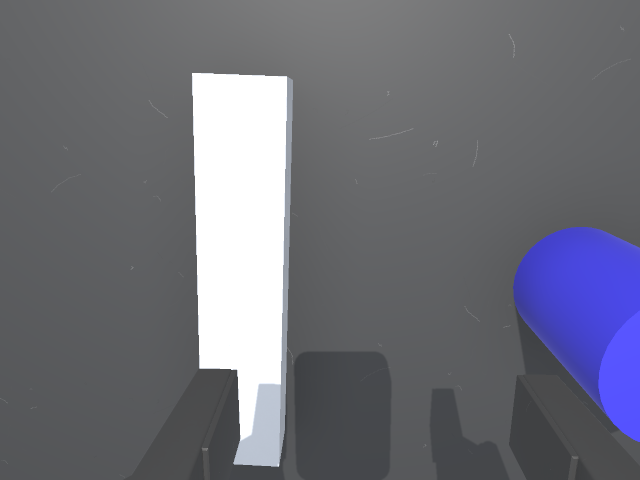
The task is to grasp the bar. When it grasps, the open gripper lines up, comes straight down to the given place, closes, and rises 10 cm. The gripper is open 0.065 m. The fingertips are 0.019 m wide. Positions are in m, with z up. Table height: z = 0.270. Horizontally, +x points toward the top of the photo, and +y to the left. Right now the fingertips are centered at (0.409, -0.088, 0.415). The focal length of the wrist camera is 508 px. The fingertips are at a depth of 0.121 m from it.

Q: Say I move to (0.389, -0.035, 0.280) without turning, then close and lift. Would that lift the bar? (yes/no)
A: yes

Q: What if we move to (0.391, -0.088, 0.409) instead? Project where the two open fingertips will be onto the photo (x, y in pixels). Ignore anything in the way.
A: (246, 450) and (497, 456)

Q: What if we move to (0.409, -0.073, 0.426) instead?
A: (164, 431) and (460, 437)

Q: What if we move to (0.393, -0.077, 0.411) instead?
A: (200, 447) and (455, 452)

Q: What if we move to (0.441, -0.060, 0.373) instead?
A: (169, 231) and (382, 233)

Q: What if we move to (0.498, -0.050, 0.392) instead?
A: (84, 21) and (354, 21)

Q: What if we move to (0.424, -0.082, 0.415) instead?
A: (212, 345) and (494, 349)

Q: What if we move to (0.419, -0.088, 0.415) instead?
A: (237, 367) and (516, 372)

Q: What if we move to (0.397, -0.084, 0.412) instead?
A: (227, 435) and (487, 441)
